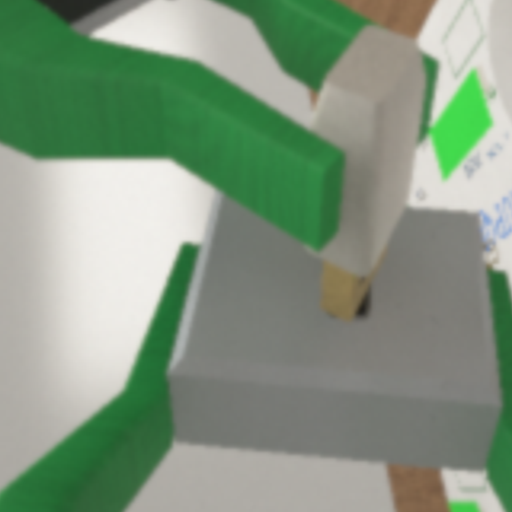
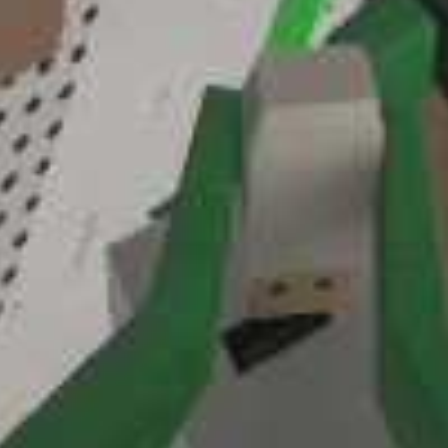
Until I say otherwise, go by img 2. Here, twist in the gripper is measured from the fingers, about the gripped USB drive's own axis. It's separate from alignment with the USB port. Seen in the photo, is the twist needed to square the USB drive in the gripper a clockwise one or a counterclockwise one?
It's a clockwise twist.
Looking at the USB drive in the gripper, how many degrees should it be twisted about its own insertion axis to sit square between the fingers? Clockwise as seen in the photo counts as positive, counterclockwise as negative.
11°
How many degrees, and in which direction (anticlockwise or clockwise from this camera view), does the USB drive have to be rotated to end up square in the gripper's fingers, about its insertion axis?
11°, clockwise
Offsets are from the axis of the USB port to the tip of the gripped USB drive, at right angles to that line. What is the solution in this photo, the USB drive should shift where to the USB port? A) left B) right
A
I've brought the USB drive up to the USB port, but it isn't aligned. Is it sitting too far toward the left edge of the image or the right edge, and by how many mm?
The right edge, 2.3 mm
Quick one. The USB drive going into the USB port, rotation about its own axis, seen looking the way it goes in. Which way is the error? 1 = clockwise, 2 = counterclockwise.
1
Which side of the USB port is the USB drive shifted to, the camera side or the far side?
The far side, 2.2 mm.
